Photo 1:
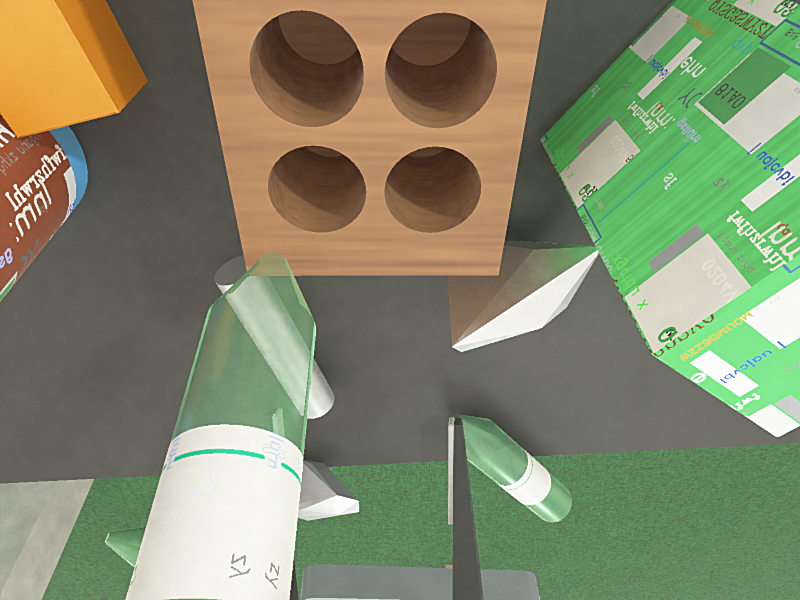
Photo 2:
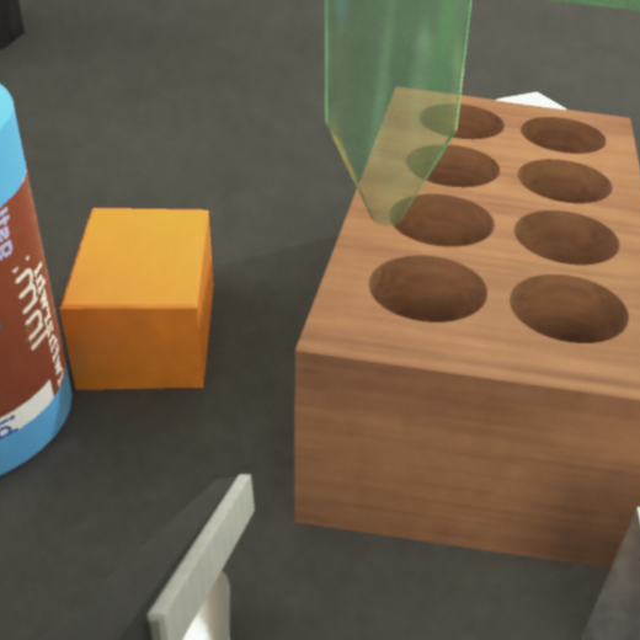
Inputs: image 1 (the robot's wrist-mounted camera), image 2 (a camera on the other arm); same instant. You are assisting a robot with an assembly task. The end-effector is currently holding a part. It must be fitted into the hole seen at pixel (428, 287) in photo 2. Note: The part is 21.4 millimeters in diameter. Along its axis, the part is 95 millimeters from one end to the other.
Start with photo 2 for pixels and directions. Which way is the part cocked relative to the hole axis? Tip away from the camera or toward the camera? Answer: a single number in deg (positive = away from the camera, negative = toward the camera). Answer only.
6

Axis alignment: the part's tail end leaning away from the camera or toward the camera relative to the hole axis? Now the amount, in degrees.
toward, 6°

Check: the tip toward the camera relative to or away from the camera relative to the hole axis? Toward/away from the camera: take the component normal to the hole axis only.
toward

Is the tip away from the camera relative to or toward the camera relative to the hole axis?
toward

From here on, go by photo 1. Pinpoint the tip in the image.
[274, 260]

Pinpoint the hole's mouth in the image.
[317, 191]

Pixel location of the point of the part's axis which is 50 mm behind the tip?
[234, 472]

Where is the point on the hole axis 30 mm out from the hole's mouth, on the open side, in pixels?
[304, 267]

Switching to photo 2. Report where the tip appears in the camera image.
[386, 217]

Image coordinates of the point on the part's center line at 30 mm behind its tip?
[395, 56]

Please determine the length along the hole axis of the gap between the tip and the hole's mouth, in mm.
18.2 mm

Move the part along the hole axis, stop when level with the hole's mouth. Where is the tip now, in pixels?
[379, 301]

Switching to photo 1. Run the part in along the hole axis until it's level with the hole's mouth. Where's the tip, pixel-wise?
[285, 217]

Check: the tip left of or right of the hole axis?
left

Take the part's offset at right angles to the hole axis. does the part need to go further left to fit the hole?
no
